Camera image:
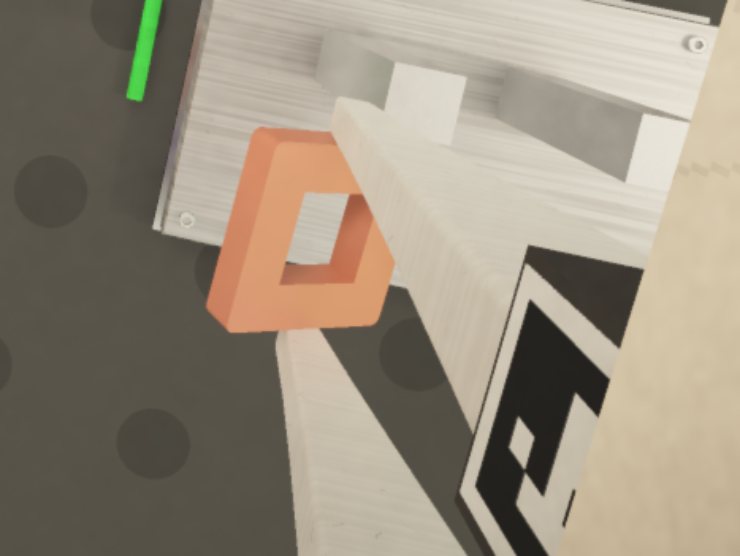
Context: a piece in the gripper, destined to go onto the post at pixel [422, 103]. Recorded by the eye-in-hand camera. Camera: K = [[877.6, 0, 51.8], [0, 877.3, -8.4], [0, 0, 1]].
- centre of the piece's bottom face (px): (305,221)
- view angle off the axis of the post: 20.9°
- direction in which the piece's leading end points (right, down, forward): [-0.39, -0.24, 0.89]
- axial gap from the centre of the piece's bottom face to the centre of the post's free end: 19.6 mm
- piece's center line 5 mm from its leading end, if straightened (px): (311,231)
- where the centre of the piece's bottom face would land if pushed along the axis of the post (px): (284,187)

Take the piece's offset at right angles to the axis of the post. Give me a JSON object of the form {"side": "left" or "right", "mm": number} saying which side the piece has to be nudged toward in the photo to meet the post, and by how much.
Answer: {"side": "right", "mm": 25.2}

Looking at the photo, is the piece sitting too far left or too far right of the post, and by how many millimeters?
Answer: Too far left, 25.2 mm

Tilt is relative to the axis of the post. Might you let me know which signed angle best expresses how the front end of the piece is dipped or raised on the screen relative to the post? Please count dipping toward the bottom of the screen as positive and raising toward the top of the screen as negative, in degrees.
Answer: -10.5°

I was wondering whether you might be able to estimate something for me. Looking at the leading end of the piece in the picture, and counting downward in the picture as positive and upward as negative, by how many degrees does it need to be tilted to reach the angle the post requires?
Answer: +10.5°

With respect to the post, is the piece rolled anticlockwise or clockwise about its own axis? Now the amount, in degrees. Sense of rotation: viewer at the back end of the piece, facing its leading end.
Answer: 0.0°

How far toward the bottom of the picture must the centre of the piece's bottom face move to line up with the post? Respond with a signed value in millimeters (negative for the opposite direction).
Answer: -16.7

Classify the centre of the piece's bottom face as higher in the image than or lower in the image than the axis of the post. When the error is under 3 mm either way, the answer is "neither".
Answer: lower
